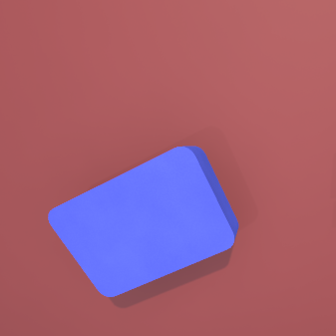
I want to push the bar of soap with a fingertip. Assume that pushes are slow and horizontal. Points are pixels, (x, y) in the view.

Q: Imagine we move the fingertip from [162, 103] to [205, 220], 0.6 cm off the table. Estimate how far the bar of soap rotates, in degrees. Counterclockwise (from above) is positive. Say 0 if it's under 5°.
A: -40
